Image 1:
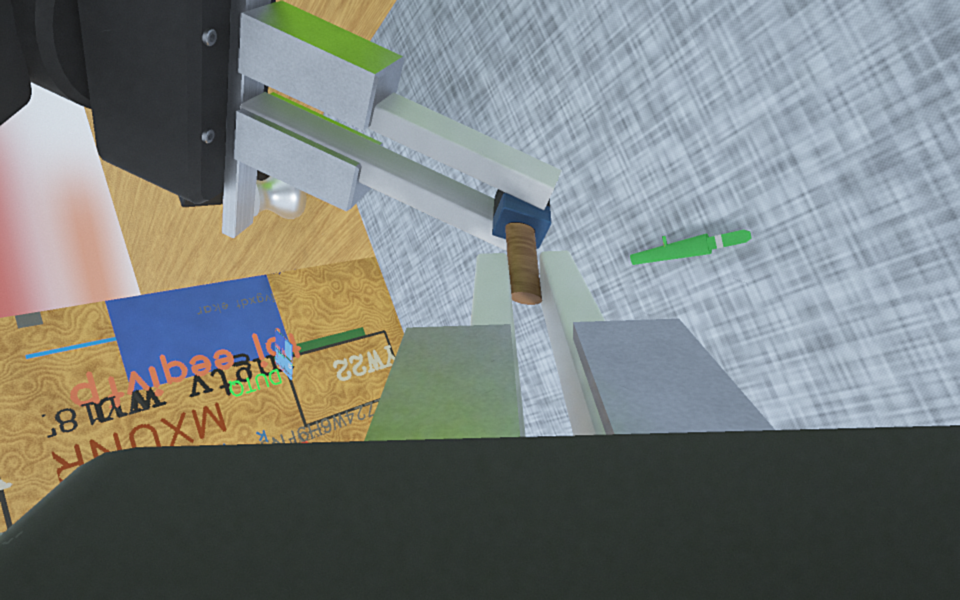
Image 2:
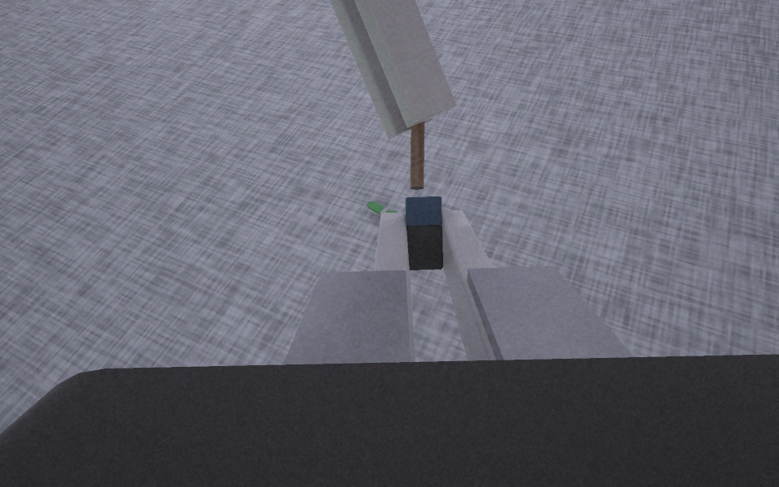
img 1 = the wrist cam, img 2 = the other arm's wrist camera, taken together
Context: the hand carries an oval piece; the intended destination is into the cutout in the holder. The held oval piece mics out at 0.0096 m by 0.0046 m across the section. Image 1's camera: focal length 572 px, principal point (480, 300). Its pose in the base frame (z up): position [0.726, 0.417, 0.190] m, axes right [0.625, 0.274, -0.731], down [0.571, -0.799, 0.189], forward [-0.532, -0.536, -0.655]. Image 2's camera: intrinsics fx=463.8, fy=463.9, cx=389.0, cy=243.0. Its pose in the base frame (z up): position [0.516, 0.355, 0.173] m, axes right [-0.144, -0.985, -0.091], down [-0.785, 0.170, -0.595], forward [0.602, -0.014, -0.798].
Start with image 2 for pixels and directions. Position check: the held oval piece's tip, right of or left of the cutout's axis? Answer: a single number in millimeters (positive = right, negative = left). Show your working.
Tip at (416, 188), cutout at (422, 197)
Gap along the axis ≈ 3.1 mm
Pushed straight in, it lands at (417, 197)
Its miss has a component of 5.4 px left
Scale that way ≈ 2.94 px/mm
Offset = 5.4 / 2.94 = 1.8 mm
Answer: -1.8

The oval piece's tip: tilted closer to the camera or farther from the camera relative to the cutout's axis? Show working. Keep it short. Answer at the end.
Tip at (416, 188)
20 mm back along its center line: (417, 129)
If it were straight, that would be at (415, 128)
The difference has a component of 0.7 px farther from the camera
At about 0.5 px/mm, that's 0.7 / 0.5 = 1.4 mm
Its tail end leans asin(1.4 / 20) = 4° that way, so its tip points closer to the camera
Answer: Closer

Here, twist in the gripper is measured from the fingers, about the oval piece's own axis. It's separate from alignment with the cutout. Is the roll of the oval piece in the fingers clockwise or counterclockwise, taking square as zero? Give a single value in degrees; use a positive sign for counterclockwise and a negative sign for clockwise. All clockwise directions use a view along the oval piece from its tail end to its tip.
-17

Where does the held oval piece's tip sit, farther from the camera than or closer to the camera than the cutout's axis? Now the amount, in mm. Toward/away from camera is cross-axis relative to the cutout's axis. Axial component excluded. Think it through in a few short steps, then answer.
Image 2: tip at (416, 188), cutout at (422, 197)
Image 1: tip at (520, 229), cutout at (521, 229)
Let g be the gap along the axis, d the offset away from image 2's camera, and s the offset to the right in image 2
s ≈ -1.8 mm
In image 2 it looks 3.1 mm out along the axis: 1.0 g - 0.02 d = 3.1
In image 1 it looks -0.5 mm across the axis (right is positive): 0.92 d - 0.4 s = -0.5
Solving: g = 3.1 mm, d = -1.3 mm
Answer: Closer, 1.3 mm
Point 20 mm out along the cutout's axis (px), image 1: (521, 267)
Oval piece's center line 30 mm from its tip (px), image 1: (525, 295)
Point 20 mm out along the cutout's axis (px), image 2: (421, 138)
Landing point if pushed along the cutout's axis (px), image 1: (520, 223)
